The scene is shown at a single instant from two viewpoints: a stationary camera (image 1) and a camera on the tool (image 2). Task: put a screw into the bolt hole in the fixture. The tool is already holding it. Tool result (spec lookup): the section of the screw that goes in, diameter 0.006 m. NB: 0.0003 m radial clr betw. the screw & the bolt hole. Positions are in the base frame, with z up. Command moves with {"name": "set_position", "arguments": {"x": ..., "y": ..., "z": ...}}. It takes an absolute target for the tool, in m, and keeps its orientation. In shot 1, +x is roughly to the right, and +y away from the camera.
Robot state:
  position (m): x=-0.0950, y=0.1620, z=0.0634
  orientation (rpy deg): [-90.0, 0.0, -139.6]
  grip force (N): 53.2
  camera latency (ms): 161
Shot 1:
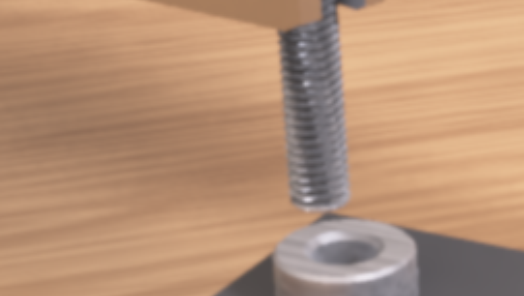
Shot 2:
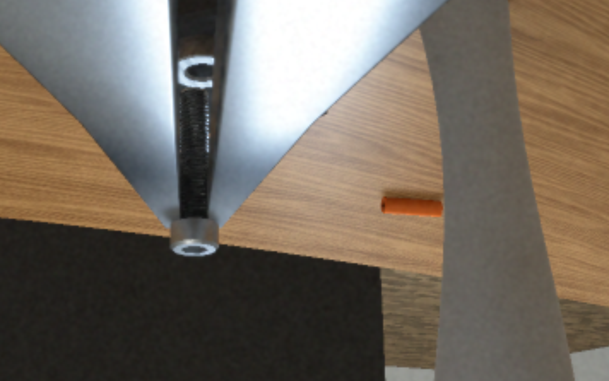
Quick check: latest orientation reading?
[-90.0, 0.0, -139.6]
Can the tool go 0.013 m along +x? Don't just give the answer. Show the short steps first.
Now at x=-0.0950, y=0.1620, z=0.0634
Move by x=0.0130, y=0.0000, z=0.0000
x: -0.0950 + 0.0130 = -0.0820
y: 0.1620 + 0.0000 = 0.1620
z: 0.0634 + 0.0000 = 0.0634
=> {"name": "set_position", "arguments": {"x": -0.0820, "y": 0.1620, "z": 0.0634}}
